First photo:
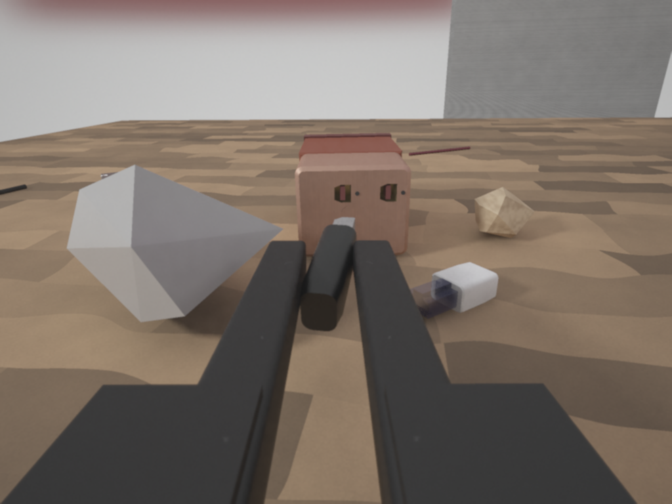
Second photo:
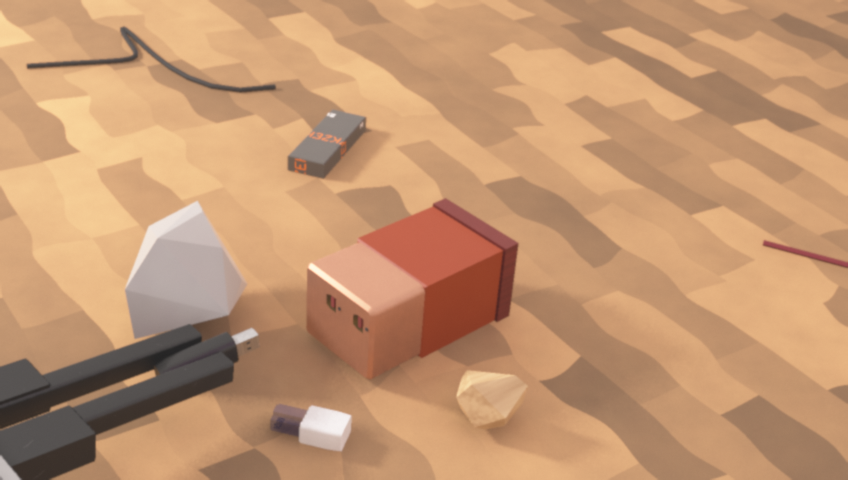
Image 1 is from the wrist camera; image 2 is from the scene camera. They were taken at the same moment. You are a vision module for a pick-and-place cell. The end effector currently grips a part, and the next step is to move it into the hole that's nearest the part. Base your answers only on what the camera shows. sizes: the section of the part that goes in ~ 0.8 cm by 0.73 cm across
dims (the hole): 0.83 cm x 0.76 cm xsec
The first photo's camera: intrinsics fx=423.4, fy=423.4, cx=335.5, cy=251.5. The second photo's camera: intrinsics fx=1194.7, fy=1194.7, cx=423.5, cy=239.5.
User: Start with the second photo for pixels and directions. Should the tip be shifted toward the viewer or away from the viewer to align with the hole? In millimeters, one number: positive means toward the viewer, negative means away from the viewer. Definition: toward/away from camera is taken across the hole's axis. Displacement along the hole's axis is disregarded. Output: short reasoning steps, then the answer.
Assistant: The second photo: tip at (256, 336), hole at (331, 302)
The first photo: tip at (344, 227), hole at (342, 193)
Let g be the gap along the axis, d the offset away from the second photo's camera, and s the offset downward in the second photo
s ≈ 0.0 mm
In the second photo it looks 38.5 mm out along the axis: 0.86 g + 0.51 d = 38.5
In the first photo it looks 0.0 mm across the axis (right is positive): -0.76 d + 0.65 s = 0.0
Solving: g = 44.8 mm, d = 0.0 mm
So: 0.0
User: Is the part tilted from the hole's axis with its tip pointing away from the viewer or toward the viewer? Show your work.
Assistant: If it were straight, the part would be seen about 63° from end-on
It's seen about 75° from end-on
Its tail end leans 75 - 63 = 12° away from the viewer, so its tip points toward the viewer
So: Toward
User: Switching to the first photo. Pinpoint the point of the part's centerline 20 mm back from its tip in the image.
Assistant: (336, 255)
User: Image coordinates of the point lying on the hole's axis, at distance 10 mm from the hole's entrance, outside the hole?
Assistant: (343, 199)
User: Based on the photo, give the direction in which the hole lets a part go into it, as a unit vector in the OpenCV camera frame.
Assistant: [0.00, -0.39, 0.92]
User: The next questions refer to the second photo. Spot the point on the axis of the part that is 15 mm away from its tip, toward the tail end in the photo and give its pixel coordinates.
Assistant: (227, 349)
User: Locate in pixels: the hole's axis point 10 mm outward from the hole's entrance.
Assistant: (315, 309)
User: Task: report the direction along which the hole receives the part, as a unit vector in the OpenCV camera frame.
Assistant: [0.74, -0.33, 0.59]
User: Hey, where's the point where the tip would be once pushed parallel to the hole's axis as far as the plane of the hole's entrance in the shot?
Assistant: (331, 302)
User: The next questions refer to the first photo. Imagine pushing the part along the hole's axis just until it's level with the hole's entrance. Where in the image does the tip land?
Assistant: (342, 193)
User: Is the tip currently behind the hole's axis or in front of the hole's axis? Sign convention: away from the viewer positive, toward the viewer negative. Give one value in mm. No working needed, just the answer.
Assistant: +0.1
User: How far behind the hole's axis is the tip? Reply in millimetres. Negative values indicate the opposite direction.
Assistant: +0.1
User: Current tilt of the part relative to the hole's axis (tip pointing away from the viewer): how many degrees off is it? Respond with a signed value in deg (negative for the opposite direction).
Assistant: -7
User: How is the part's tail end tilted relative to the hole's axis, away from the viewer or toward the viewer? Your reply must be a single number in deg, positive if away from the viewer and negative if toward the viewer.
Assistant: +7
